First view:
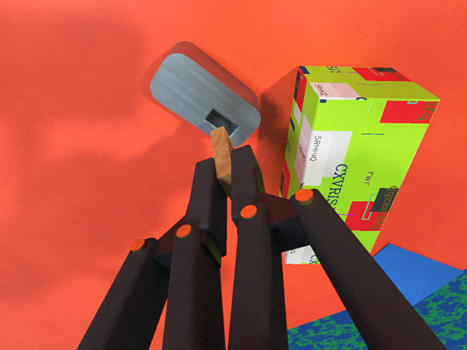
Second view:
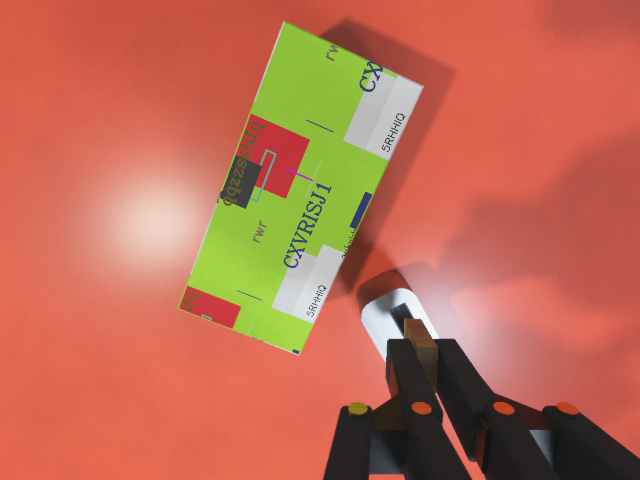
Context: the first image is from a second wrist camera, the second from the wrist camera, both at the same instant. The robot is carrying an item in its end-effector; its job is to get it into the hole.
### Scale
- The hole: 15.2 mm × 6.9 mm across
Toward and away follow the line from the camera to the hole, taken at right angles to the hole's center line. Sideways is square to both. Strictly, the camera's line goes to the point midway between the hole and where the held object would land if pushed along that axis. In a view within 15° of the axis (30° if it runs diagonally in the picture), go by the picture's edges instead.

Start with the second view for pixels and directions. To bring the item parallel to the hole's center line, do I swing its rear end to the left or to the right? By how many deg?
right, 1°

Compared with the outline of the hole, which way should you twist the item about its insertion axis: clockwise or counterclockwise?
Twist it counterclockwise.

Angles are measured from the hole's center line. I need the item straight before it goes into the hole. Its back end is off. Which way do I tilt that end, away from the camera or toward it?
Away from the camera.

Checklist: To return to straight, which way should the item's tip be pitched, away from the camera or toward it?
The tip should be pitched 10° toward the camera.

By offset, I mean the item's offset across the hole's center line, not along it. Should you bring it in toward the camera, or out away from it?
Out away from it

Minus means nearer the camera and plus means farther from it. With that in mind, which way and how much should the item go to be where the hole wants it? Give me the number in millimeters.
+1.4 mm
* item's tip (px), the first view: (223, 140)
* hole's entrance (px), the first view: (221, 123)
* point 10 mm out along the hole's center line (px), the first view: (221, 133)
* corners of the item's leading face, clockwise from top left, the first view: (210, 131), (223, 125), (235, 149), (223, 154)
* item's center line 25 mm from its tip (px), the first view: (230, 178)
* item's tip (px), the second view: (412, 336)
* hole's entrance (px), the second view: (405, 321)
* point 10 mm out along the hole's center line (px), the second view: (410, 332)
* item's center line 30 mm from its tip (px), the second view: (426, 369)
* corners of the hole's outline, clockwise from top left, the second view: (390, 311), (404, 303), (420, 332), (406, 339)
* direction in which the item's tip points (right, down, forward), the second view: [0.08, -0.09, 0.99]
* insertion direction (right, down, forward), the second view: [0.00, -0.24, 0.97]
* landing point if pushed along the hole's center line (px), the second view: (403, 319)
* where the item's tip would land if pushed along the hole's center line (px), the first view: (224, 125)

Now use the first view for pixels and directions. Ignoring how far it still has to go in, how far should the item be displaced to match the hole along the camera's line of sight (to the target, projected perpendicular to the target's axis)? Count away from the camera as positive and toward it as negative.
-0.8 mm

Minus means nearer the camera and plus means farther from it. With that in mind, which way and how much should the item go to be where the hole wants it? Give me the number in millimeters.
-0.8 mm

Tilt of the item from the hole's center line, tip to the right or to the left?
left
